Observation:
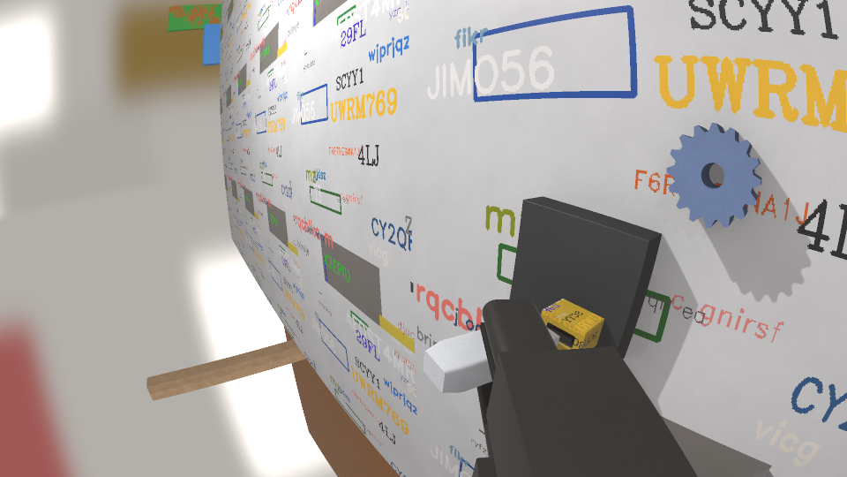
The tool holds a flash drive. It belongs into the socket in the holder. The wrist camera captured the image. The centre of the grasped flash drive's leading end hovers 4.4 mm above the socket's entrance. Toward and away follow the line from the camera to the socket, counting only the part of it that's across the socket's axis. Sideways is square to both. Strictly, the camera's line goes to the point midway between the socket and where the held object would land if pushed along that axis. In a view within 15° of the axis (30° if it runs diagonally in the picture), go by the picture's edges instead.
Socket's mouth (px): (559,335)
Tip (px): (547,333)
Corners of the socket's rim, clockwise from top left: (547,321), (575,336), (572,348), (544,333)
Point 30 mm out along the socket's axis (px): (504,369)
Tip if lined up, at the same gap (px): (552,339)
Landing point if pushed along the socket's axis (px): (554,328)
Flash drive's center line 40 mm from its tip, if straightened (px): (463,380)
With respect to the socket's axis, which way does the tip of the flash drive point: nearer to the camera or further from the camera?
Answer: Nearer
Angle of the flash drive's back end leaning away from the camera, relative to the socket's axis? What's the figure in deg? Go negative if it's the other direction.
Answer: 4
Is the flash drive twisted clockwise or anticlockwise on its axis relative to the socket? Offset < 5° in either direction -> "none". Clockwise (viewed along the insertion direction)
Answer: none
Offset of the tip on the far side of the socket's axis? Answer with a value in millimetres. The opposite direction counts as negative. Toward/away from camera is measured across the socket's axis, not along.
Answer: 0.7
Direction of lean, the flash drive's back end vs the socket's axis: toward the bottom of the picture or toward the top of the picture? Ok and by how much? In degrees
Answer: Up, 8°
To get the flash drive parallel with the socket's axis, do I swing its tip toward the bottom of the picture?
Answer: No
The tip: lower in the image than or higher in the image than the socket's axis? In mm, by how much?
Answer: Higher, 3.0 mm
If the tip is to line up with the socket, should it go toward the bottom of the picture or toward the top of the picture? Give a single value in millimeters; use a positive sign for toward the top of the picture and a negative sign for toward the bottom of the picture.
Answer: -3.0
